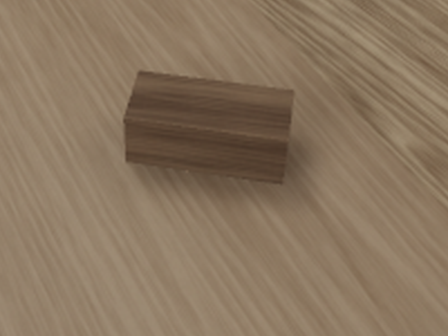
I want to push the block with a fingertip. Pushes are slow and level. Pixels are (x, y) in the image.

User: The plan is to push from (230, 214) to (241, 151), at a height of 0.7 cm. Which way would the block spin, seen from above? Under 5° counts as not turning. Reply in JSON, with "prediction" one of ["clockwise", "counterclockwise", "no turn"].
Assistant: {"prediction": "counterclockwise"}

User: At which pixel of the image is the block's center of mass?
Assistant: (209, 126)
